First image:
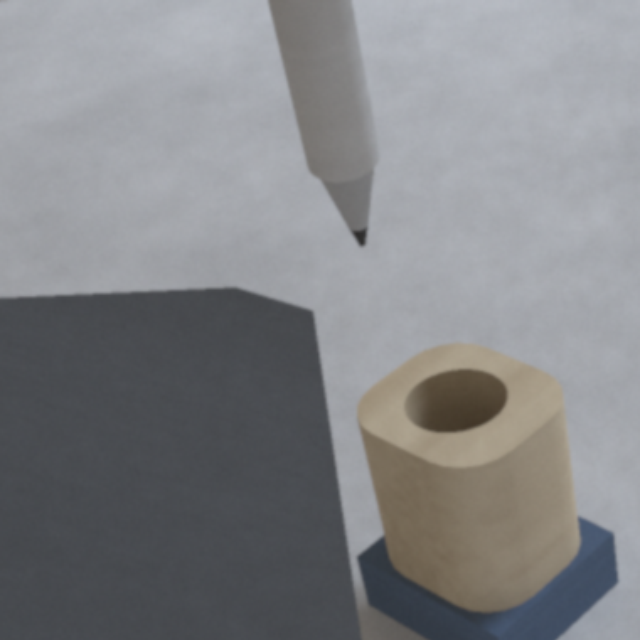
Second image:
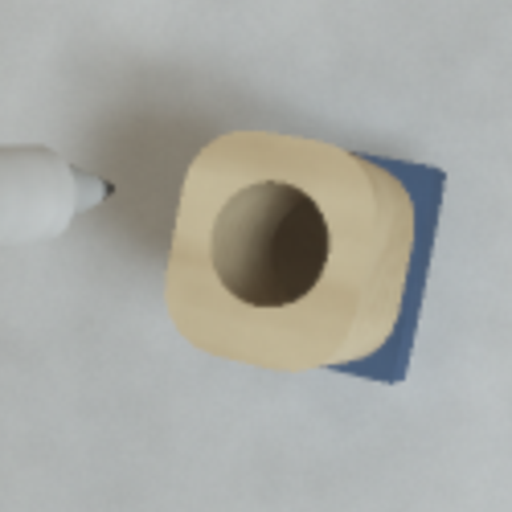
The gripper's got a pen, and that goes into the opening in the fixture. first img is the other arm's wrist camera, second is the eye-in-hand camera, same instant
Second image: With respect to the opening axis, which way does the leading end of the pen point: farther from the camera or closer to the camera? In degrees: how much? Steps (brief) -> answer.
Leading end at (111, 188)
20 mm back along its center line: (16, 195)
If it were straight, that would be at (37, 173)
The difference has a component of 18.7 px farther from the camera
At about 8.21 px/mm, that's 18.7 / 8.21 = 2.3 mm
Its rear end leans asin(2.3 / 20) = 7° that way, so its leading end points closer to the camera
So: 7° closer

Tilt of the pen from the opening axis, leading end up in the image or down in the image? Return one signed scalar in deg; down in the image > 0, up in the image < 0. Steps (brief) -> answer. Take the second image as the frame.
Leading end at (111, 188)
20 mm back along its center line: (16, 195)
If it were straight, that would be at (37, 173)
The difference has a component of 24.5 px down in the image
At about 9.31 px/mm, that's 24.5 / 9.31 = 2.6 mm
Its rear end leans asin(2.6 / 20) = 7° that way, so its leading end points up in the image
So: -7

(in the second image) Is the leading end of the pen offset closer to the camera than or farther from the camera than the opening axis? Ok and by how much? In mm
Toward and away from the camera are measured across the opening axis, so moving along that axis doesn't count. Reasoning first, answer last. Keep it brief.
The second image: leading end at (111, 188), opening at (269, 244)
The first image: leading end at (362, 244), opening at (455, 400)
Let g be the gap along the axis, d the offset away from the second image's camera, and s the offset downward in the second image
s ≈ -3.6 mm
In the second image it looks 19.8 mm out along the axis: 0.28 g + 0.96 d + 0.03 s = 19.8
In the first image it looks 26.1 mm out along the axis: 0.8 g - 0.4 d - 0.44 s = 26.1
Solving: g = 35.8 mm, d = 10.3 mm
So: 10.3 mm farther
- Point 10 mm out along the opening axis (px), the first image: (447, 352)
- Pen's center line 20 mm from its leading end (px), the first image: (339, 138)
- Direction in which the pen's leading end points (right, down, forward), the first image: [0.12, 0.63, 0.77]
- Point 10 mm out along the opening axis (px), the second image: (248, 241)
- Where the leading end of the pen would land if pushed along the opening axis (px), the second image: (207, 207)
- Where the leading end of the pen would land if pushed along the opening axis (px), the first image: (400, 425)
